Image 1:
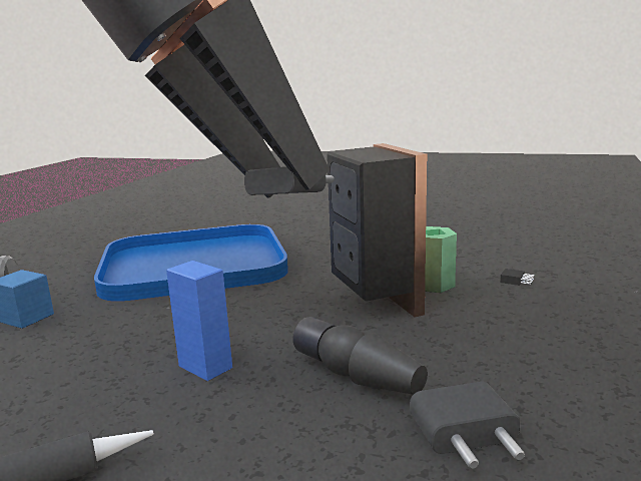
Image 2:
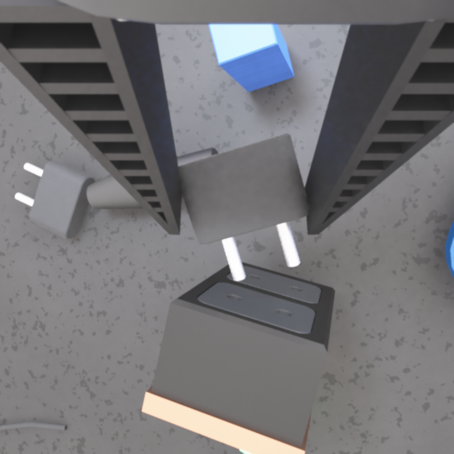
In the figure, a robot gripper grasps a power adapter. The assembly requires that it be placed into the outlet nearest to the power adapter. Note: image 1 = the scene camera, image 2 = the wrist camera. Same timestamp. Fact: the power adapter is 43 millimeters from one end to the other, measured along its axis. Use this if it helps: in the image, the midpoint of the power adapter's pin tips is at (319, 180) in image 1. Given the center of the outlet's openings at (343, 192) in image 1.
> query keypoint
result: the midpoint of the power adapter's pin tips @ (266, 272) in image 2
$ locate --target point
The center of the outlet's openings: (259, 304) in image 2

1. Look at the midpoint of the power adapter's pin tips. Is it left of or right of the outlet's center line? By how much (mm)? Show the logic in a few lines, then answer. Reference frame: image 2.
Tip at (266, 272), outlet at (259, 304)
Gap along the axis ≈ 14.5 mm
Pushed straight in, it lands at (257, 312)
Its miss has a component of 0.1 px left
Scale that way ≈ 2.84 px/mm
Offset = 0.1 / 2.84 = 0.0 mm
Final answer: 0.0 mm

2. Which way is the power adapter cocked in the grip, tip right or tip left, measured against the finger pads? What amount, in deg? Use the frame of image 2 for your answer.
17 deg right

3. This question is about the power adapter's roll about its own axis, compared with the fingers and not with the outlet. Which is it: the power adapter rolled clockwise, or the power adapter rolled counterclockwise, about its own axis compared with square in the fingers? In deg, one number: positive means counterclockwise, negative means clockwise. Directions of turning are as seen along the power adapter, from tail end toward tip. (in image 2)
-5

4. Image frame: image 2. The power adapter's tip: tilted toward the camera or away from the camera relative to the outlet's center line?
away

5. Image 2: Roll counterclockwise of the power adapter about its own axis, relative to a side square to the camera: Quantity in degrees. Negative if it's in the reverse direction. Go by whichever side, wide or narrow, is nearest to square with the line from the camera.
-4

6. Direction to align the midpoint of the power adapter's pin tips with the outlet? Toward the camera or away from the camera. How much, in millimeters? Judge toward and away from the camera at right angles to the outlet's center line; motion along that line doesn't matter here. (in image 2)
9.0 mm away

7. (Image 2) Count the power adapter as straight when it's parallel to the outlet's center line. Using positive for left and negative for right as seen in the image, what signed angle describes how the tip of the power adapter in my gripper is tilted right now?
-29°

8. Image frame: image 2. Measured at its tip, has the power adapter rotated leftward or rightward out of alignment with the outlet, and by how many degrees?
Rightward, 29°

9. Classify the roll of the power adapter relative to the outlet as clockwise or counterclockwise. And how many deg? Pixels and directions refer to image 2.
11 deg counterclockwise
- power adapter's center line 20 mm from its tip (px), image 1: (296, 180)
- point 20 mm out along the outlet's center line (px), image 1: (312, 196)
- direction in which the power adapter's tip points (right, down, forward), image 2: [0.29, 0.94, 0.18]
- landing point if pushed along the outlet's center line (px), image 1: (342, 177)

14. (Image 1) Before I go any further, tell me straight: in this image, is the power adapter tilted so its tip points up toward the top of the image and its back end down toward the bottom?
No
